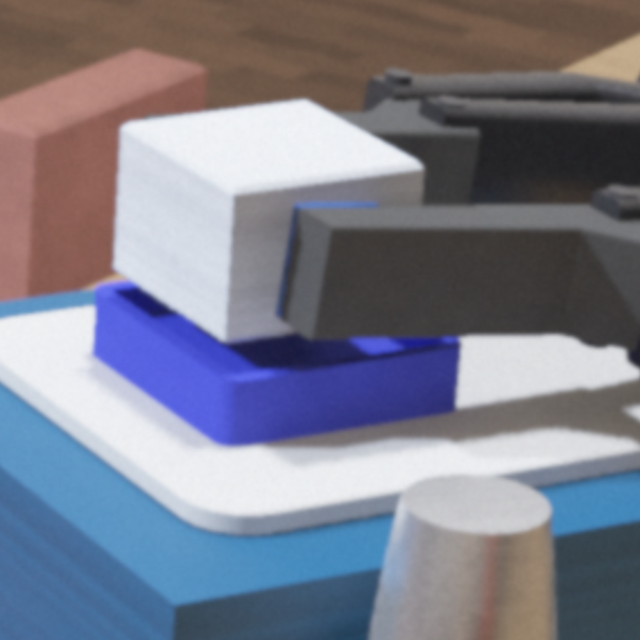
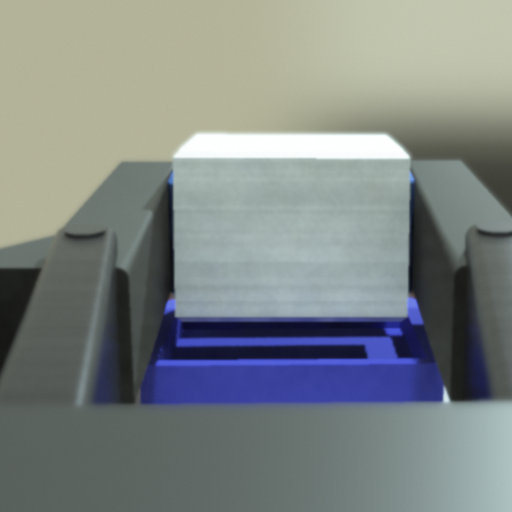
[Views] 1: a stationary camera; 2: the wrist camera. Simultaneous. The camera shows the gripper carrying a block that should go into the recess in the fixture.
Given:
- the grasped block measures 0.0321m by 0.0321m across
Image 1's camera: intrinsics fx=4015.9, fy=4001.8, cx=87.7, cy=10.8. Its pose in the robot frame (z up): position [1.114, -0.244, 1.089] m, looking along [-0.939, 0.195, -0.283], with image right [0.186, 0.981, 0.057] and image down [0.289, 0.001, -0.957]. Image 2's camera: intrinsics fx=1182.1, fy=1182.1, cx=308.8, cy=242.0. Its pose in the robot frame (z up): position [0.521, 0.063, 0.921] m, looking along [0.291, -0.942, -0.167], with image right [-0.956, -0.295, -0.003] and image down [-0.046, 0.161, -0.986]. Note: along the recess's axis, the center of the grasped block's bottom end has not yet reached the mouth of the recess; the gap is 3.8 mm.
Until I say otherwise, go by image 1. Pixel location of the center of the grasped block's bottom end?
(262, 294)

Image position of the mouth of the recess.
(276, 315)

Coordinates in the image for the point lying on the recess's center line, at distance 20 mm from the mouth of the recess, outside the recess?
(286, 188)

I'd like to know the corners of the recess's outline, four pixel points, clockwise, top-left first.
(110, 289), (316, 261), (447, 342), (234, 374)

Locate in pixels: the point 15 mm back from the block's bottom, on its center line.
(268, 198)

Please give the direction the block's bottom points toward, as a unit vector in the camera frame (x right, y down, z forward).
[-0.05, 0.96, 0.28]

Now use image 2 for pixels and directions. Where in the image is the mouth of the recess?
(292, 327)

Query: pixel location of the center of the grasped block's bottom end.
(291, 298)

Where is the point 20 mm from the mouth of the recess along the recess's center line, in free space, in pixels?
(291, 195)

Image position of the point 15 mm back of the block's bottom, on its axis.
(291, 200)

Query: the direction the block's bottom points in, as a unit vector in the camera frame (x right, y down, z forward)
[0.00, 0.99, 0.16]

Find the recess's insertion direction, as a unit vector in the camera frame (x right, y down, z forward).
[0.00, 0.99, 0.17]

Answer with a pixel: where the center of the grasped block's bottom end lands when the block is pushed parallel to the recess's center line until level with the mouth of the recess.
(291, 323)

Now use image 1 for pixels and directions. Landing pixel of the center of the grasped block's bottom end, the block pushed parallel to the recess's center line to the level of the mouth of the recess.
(260, 318)

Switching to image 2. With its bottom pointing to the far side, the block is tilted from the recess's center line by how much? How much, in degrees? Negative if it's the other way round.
-1

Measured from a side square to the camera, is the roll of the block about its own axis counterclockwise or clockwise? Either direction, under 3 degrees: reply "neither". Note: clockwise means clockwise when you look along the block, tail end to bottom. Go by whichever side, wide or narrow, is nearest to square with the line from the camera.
neither

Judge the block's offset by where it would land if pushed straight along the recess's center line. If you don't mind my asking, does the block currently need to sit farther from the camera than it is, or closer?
closer

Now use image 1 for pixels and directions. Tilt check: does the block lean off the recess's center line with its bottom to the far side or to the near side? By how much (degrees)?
0 degrees
